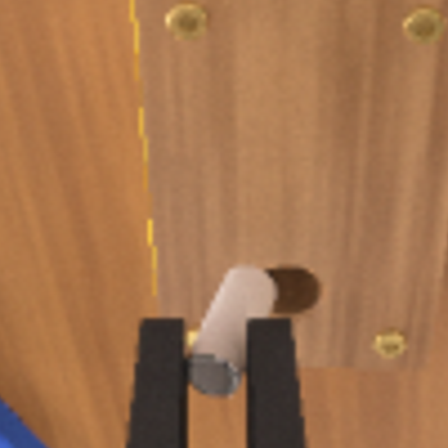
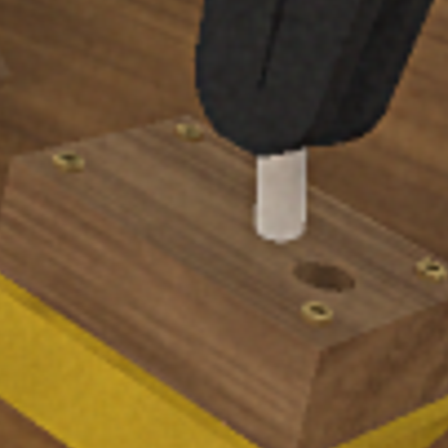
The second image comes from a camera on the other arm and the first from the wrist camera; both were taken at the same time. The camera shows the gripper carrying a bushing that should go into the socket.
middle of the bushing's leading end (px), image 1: (250,287)
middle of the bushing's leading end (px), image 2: (280,226)
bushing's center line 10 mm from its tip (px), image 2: (282,161)
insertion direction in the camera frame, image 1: [0.06, -0.66, 0.75]
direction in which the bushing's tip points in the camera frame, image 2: [-0.05, 0.90, 0.44]
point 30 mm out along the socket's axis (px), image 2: (377,63)
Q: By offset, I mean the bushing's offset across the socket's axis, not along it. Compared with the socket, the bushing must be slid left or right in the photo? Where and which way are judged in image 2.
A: Right
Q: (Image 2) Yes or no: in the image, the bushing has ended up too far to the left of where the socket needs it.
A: Yes
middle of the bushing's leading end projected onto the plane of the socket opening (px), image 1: (251,259)
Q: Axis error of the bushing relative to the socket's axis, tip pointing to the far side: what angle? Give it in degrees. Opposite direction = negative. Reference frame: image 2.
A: +10
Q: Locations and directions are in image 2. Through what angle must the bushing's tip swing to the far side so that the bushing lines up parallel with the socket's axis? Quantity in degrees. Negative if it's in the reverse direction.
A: -10
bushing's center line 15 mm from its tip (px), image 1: (211,374)
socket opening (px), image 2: (325,273)
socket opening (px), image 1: (287,294)
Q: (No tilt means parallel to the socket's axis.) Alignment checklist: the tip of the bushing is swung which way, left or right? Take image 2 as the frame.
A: right
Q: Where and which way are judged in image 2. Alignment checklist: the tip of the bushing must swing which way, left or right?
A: left
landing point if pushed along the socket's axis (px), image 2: (271,261)
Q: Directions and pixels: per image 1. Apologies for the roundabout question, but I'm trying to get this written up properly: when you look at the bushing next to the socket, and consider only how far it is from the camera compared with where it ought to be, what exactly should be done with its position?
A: Move it farther from the camera
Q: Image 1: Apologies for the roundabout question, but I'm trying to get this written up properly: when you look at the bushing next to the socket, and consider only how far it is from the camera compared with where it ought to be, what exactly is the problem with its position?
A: It's too close to the camera
